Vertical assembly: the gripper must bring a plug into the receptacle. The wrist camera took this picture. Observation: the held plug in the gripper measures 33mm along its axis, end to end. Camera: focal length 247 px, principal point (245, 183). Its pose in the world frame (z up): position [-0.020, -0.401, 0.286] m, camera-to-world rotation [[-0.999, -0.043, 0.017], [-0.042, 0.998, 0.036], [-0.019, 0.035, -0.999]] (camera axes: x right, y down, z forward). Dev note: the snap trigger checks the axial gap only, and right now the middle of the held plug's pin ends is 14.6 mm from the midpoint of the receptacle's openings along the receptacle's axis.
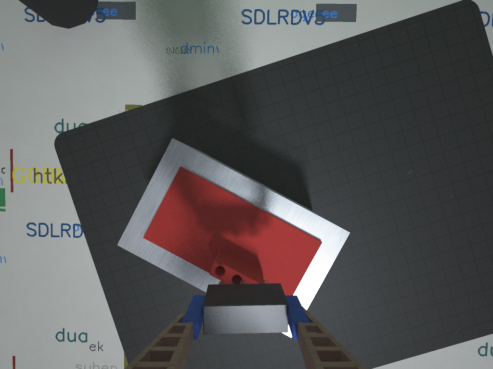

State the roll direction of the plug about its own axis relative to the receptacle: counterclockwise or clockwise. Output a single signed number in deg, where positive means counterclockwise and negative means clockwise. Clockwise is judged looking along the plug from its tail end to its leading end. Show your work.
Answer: Across its leading end, its midline runs from (218, 284) to (268, 283)
Matched to the receptacle, that would run from (221, 272) to (265, 295)
So it's rolled about 28° counterclockwise
Final answer: 28

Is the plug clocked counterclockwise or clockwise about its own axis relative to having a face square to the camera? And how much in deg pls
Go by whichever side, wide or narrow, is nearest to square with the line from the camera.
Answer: clockwise, 3 degrees

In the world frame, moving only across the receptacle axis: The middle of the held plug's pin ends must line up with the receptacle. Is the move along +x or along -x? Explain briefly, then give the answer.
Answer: Move right ≈ -4.4 mm, along [-1.00, 0.05, 0.00]
Move to the far side ≈ 4.6 mm, along [0.05, 1.00, 0.00]
x: -4.4 × -1.0 + 4.6 × 0.05 = 4.6 mm
Final answer: +x

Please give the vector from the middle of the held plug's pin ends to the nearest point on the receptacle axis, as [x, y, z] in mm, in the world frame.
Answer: [4.6, 4.4, 0.0]

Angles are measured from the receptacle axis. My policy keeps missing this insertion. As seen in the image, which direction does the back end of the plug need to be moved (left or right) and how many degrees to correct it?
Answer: Left, 3 degrees

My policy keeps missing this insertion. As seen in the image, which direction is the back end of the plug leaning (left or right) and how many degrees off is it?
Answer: Right, 3 degrees

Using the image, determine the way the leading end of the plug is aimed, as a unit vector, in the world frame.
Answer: [0.06, -0.02, -1.00]

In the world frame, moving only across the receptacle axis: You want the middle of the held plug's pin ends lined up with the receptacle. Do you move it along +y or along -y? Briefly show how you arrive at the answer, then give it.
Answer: Move right ≈ -4.4 mm, along [-1.00, 0.05, 0.00]
Move to the far side ≈ 4.6 mm, along [0.05, 1.00, 0.00]
y: -4.4 × 0.05 + 4.6 × 1.0 = 4.4 mm
Final answer: +y

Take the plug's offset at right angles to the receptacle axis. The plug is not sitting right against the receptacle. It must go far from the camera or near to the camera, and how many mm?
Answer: Far from the camera, by 4.6 mm.

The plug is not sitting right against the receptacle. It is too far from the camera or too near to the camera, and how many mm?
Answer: Too near to the camera, by 4.6 mm.

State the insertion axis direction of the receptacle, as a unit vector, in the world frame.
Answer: [0.00, 0.00, -1.00]

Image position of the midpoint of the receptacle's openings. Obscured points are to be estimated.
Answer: (236, 280)

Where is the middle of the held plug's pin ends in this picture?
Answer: (243, 284)

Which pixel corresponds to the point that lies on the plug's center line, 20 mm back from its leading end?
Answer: (245, 303)

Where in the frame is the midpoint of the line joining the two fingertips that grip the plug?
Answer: (245, 302)

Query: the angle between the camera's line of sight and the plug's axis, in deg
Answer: 26 degrees

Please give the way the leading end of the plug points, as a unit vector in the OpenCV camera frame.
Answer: [-0.04, -0.06, 1.00]

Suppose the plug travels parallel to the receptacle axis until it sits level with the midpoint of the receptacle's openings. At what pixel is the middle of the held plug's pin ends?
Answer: (244, 273)

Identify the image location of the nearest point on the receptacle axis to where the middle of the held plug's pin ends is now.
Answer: (235, 291)
